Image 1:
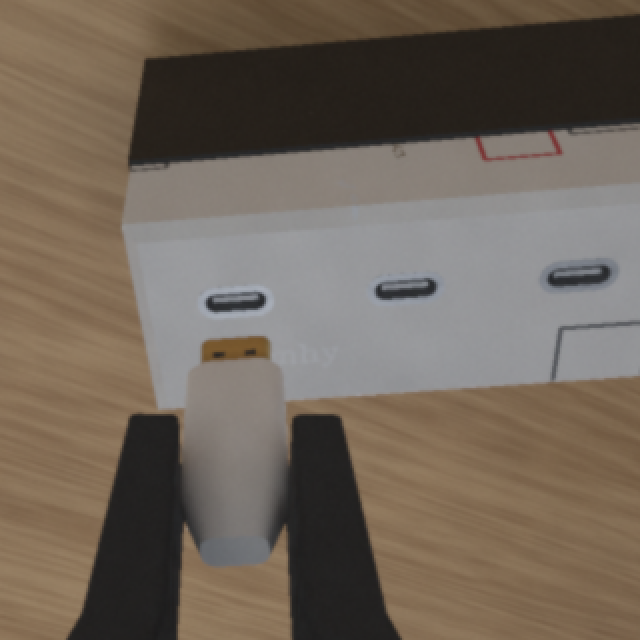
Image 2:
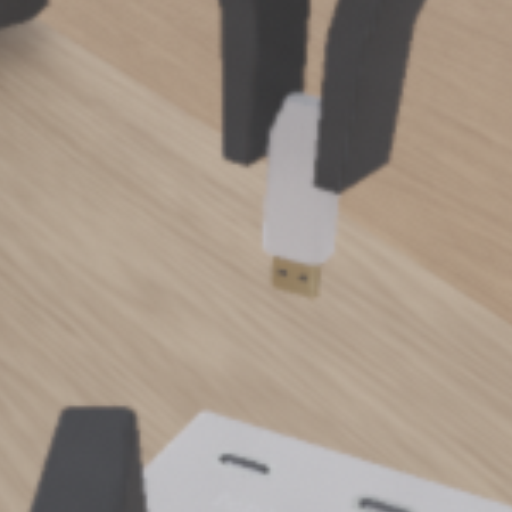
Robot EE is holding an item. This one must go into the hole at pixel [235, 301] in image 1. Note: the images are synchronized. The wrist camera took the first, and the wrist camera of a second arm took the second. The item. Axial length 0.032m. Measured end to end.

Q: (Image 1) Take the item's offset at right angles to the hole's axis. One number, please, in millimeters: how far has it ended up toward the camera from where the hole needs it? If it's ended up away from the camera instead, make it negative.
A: +12.5 mm

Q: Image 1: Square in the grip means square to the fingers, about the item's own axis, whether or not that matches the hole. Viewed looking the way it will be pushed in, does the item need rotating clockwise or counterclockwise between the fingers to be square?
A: clockwise

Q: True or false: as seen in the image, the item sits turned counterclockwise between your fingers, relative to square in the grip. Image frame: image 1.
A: True

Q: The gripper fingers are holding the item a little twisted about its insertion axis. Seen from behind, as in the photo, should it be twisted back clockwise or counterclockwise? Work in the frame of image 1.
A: Clockwise
